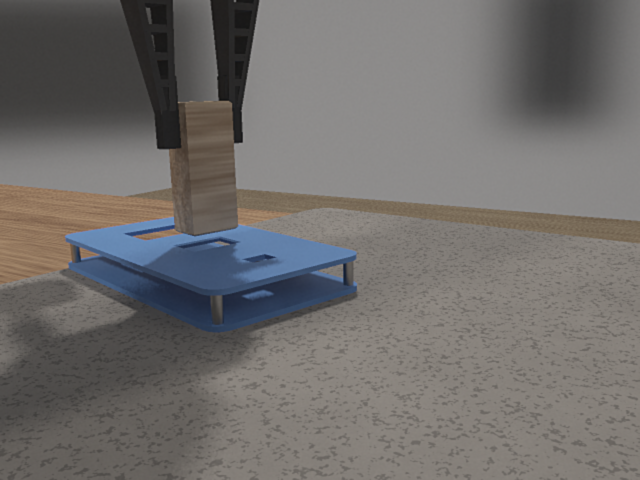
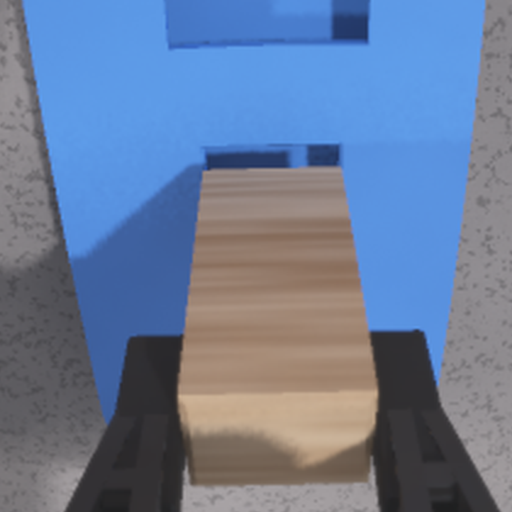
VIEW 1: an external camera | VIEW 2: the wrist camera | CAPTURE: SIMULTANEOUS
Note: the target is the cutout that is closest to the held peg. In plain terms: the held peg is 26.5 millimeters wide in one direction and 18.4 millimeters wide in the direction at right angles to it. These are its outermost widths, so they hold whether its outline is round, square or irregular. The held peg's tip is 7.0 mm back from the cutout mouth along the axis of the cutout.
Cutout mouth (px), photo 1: (207, 243)
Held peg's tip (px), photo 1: (206, 230)
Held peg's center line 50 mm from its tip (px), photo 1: (200, 132)
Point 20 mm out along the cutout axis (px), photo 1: (205, 205)
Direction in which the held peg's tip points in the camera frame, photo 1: [0.02, 0.97, 0.22]
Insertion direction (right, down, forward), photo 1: [0.02, 0.97, 0.22]
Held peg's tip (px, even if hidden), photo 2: (273, 206)
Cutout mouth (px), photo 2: (272, 188)
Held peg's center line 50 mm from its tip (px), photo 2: (277, 375)
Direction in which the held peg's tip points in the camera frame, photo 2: [0.01, -0.68, 0.73]
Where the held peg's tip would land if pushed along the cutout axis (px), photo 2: (272, 189)
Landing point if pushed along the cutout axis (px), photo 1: (207, 243)
